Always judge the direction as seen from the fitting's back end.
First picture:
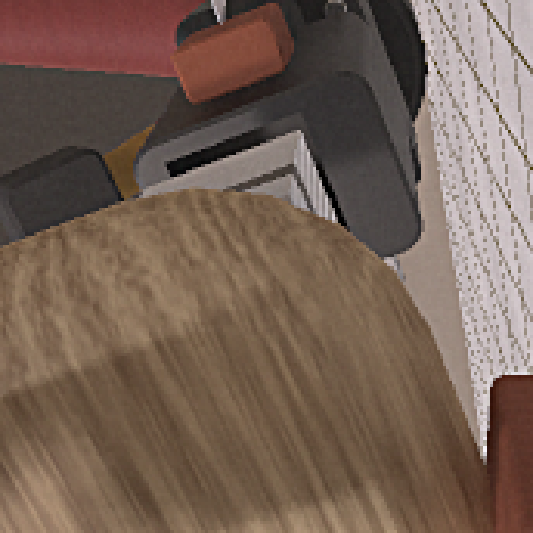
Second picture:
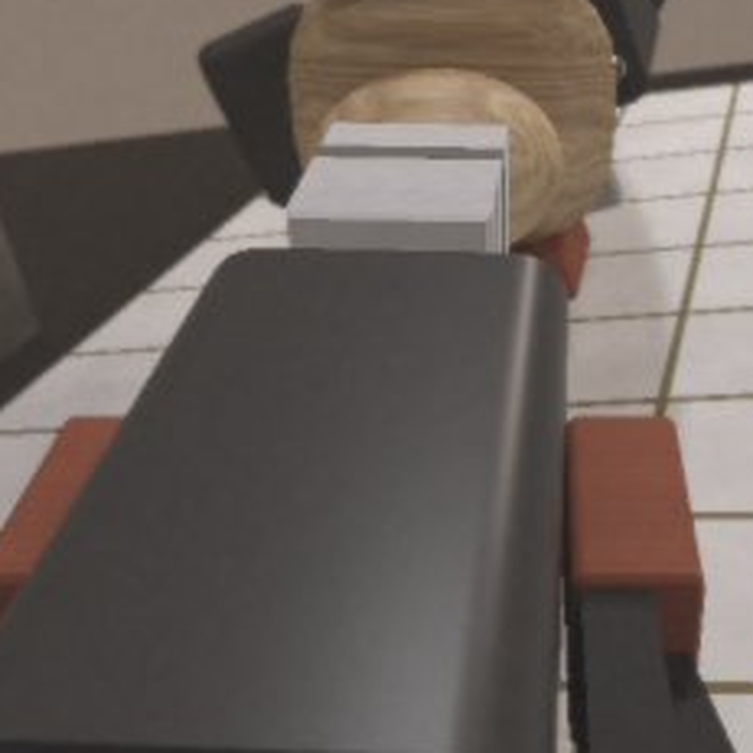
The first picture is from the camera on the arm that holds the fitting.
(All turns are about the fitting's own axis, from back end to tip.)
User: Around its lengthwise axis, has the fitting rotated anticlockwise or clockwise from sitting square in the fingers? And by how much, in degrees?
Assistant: Anticlockwise, 21°
